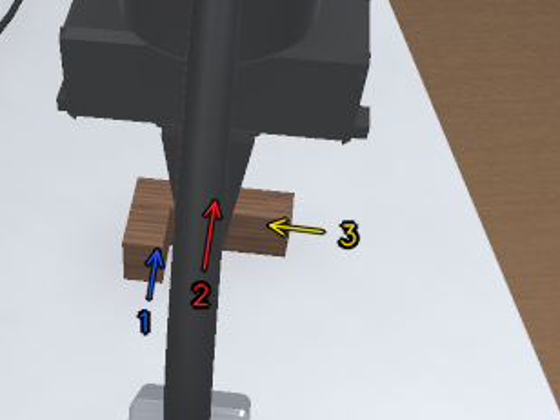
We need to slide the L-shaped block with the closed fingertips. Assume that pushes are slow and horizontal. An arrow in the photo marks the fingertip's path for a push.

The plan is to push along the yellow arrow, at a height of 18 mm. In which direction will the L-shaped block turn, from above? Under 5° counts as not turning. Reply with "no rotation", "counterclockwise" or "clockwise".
no rotation
